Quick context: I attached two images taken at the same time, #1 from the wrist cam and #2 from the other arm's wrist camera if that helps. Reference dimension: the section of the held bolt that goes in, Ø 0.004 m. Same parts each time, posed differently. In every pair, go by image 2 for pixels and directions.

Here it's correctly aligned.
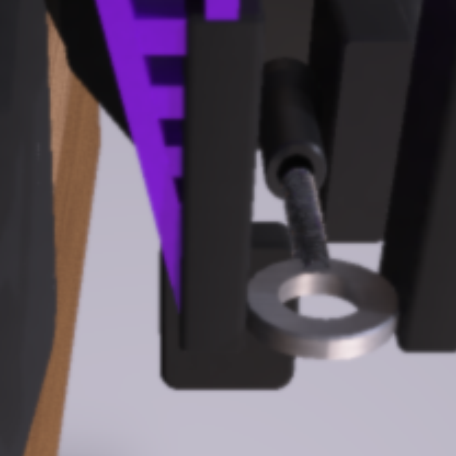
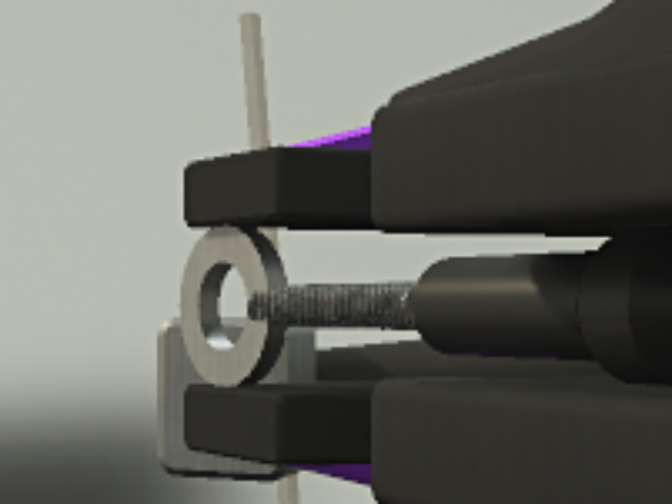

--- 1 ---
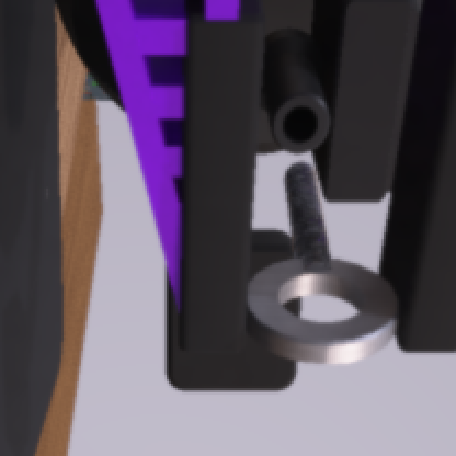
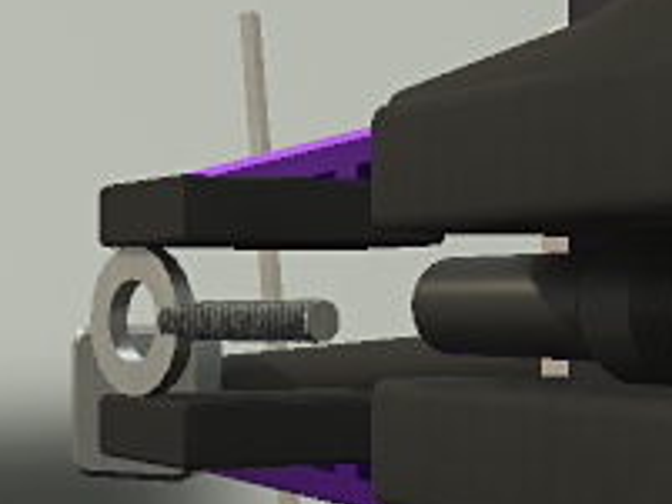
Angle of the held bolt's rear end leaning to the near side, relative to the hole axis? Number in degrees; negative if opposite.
5

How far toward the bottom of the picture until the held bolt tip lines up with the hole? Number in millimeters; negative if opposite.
-1.3
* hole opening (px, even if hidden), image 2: (450, 306)

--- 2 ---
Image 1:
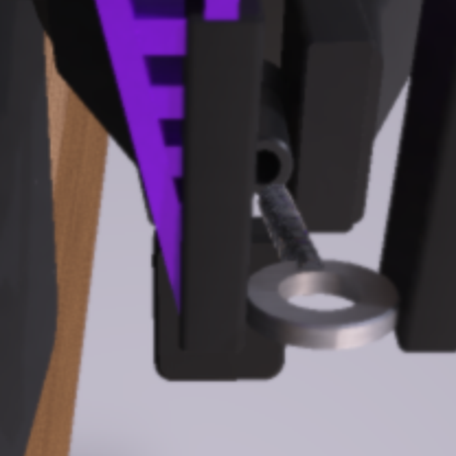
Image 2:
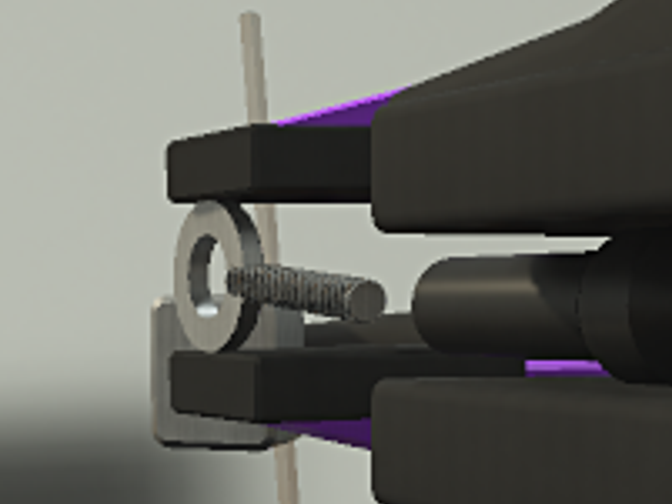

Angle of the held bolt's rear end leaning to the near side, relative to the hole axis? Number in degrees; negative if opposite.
-5

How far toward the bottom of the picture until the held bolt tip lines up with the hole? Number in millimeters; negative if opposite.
0.4
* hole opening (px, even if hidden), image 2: (450, 306)

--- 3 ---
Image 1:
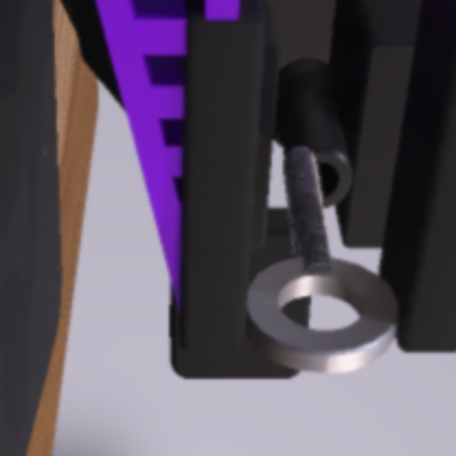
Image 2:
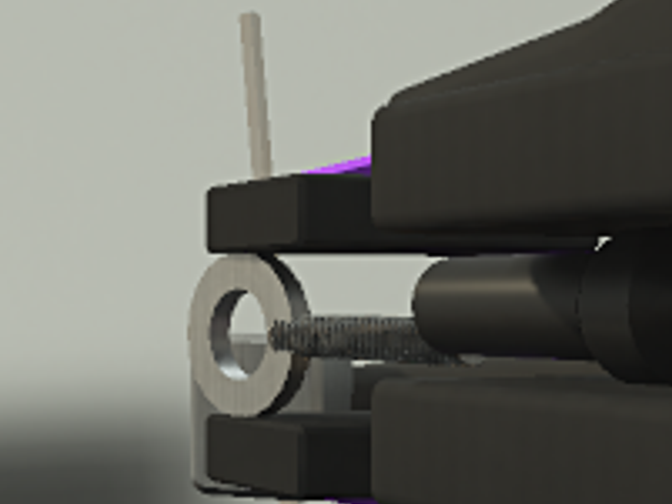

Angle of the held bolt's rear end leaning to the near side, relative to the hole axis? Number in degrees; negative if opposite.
5

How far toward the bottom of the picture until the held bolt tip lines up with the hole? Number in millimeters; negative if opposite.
-2.8
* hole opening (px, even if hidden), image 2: (450, 306)

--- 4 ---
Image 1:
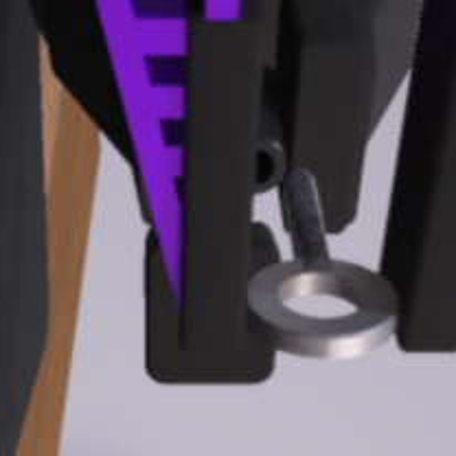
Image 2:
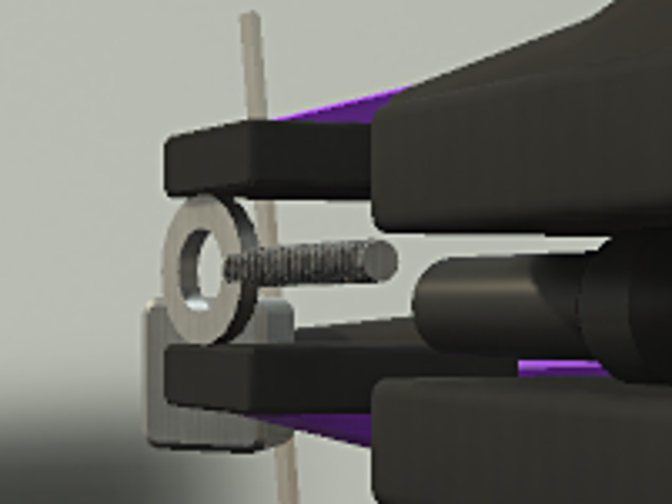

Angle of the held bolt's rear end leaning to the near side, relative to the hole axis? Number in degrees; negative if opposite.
0

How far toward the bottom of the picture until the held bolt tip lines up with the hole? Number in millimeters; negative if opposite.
3.9
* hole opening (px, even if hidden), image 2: (450, 306)

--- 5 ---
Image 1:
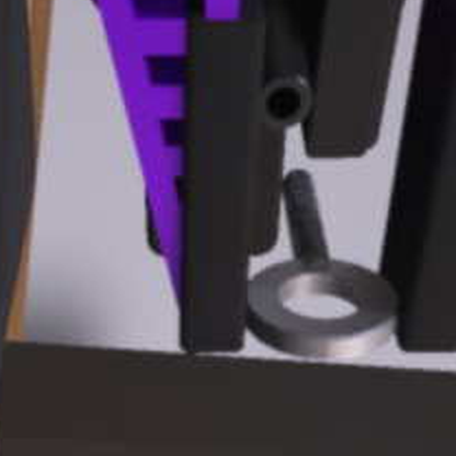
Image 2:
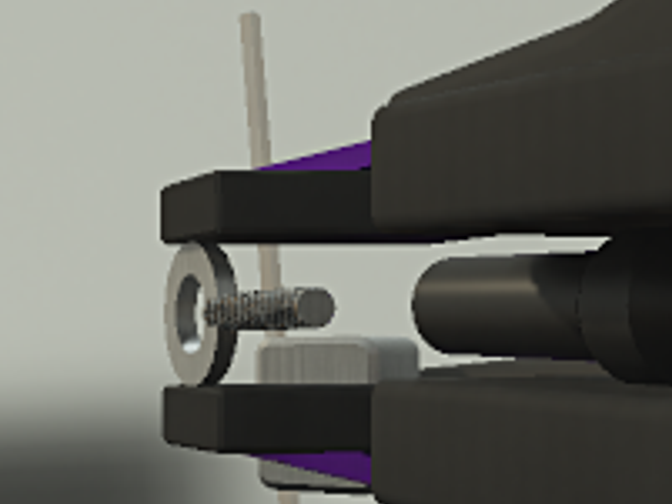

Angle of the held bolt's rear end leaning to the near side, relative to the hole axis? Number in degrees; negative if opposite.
-9

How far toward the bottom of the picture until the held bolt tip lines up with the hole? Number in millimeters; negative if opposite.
-0.1
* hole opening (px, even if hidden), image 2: (450, 306)
